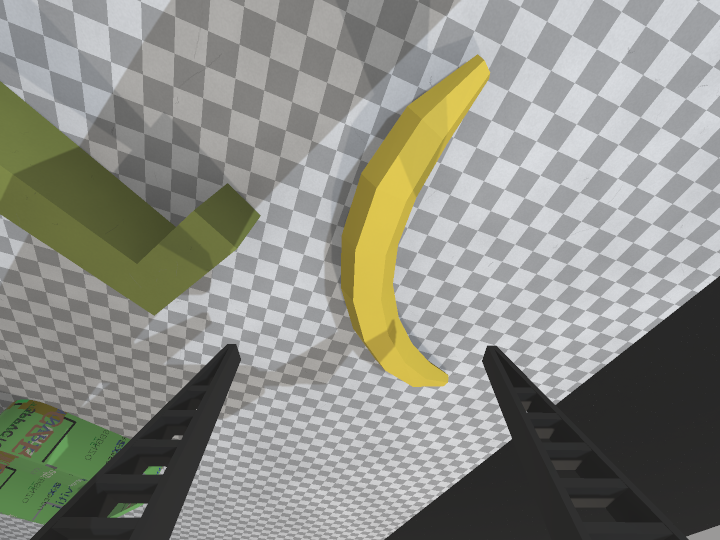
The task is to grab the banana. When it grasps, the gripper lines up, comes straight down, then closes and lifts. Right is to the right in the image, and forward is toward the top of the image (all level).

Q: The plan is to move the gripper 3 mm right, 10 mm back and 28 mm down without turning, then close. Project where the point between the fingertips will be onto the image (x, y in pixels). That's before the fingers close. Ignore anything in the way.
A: (368, 321)

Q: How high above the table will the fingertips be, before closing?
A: 34 mm

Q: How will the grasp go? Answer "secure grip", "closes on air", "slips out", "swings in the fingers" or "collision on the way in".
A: closes on air
